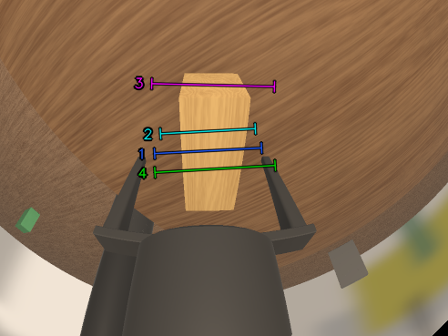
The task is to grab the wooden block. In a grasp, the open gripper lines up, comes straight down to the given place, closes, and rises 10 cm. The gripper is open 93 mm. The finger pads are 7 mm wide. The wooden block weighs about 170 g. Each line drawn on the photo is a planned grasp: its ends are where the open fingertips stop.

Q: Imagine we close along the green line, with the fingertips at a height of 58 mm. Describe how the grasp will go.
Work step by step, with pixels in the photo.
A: Open fingertips: [154, 172] and [275, 165]
Way in: clear.
Between the pads: nothing. They close 6 mm short of it.
Answer: The fingers miss it, and close on air.
